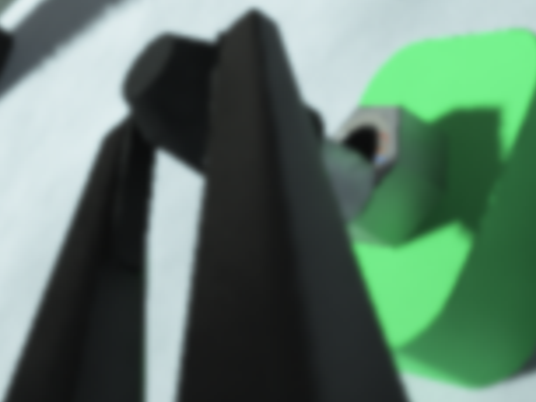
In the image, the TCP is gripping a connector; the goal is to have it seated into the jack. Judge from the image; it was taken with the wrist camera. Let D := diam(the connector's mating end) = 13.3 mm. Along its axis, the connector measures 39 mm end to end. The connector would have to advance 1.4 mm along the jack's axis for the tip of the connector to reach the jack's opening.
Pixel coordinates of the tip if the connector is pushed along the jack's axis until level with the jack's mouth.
(358, 206)
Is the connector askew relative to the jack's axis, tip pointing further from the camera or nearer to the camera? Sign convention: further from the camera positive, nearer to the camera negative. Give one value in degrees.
+1
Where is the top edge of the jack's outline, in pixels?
(374, 124)
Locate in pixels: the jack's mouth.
(351, 159)
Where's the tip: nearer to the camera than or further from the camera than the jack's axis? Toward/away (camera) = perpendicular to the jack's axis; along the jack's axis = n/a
nearer
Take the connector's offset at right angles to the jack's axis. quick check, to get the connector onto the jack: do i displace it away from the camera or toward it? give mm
away from the camera, 9.8 mm
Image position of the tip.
(351, 202)
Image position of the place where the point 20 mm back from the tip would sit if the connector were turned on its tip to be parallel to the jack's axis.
(249, 140)
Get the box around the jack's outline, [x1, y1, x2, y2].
[322, 123, 381, 196]
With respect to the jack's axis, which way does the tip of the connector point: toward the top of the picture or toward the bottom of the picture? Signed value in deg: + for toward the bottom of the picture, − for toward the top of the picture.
+1
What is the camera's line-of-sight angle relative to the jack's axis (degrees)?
60
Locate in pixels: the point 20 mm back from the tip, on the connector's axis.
(252, 138)
